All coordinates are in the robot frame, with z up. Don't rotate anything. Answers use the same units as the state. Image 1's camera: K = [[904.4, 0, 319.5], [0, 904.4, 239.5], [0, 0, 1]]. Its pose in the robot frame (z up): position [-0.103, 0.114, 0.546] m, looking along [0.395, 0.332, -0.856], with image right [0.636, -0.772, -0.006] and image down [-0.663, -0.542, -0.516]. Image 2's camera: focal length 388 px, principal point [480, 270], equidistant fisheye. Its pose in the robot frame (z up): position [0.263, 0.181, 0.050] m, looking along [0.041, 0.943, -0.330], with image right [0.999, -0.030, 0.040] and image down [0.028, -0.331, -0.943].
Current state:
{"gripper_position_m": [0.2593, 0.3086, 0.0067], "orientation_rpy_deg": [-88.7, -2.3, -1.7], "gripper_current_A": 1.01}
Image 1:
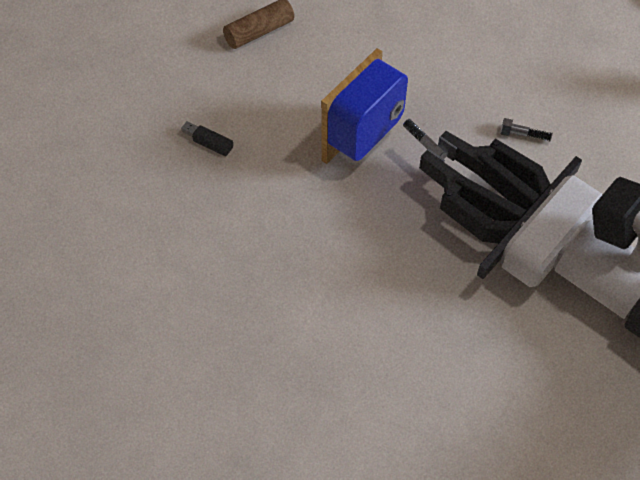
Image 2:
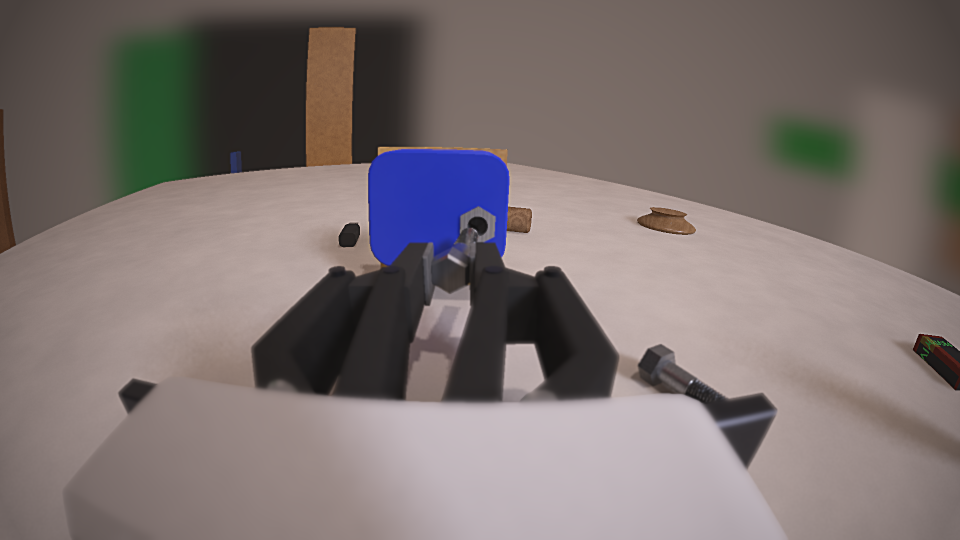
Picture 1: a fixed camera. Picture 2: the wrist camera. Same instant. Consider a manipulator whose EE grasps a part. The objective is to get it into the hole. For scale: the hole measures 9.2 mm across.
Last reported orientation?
[-88.7, -2.3, -1.7]
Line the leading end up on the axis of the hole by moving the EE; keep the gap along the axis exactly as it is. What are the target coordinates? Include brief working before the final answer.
Now at [0.2593, 0.3086, 0.0067]
Move by [0.0036, 0.0000, 0.0018]
x: 0.2593 + 0.0036 = 0.2629
y: 0.3086 + 0.0000 = 0.3086
z: 0.0067 + 0.0018 = 0.0085
Answer: [0.2629, 0.3086, 0.0085]
